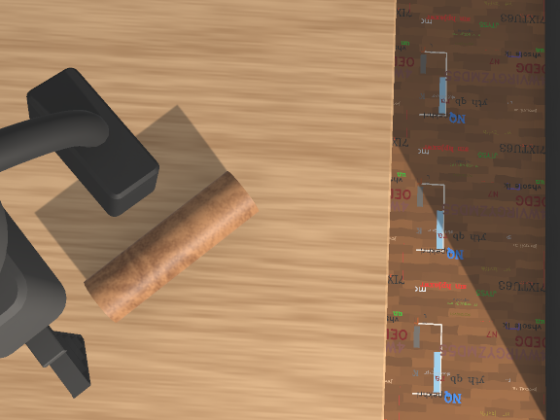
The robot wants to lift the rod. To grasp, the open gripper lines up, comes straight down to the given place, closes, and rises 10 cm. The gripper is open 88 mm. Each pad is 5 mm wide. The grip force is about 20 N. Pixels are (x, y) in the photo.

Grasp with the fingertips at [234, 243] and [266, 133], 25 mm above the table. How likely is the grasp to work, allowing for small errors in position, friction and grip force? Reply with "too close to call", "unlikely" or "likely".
unlikely
